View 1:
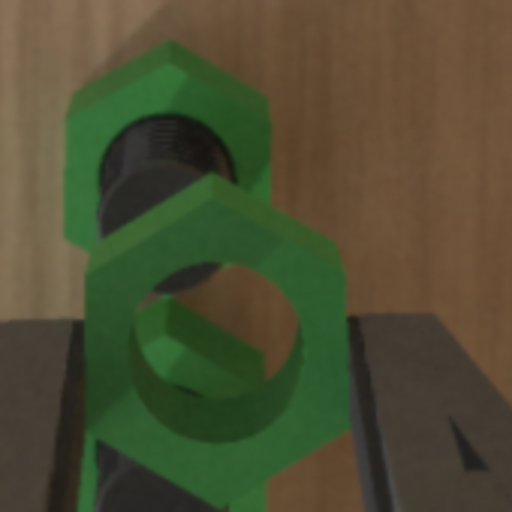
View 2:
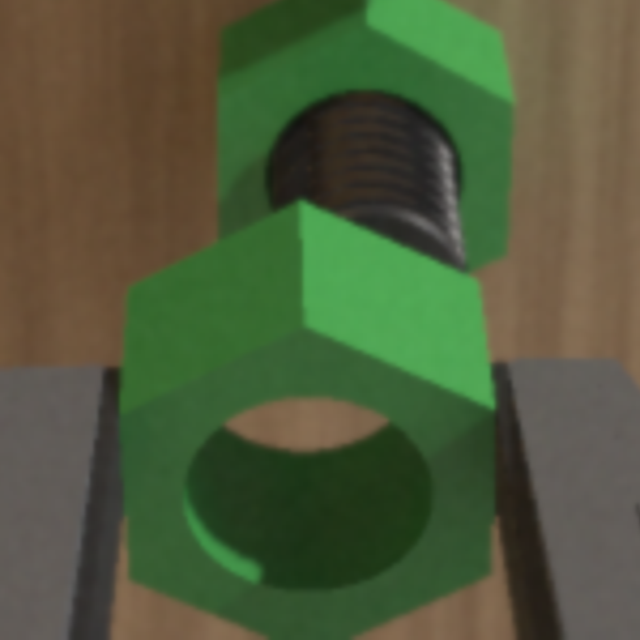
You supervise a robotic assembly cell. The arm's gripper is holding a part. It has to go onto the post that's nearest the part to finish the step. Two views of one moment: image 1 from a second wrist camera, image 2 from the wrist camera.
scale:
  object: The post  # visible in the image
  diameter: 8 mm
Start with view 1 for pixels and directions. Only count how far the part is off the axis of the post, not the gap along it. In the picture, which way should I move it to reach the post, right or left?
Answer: left
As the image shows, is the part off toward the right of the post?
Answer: Yes
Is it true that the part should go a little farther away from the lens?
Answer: No
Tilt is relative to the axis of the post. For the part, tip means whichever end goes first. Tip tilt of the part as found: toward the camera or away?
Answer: As found, the tip is tilted 7° away from the camera.
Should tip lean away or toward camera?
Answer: toward
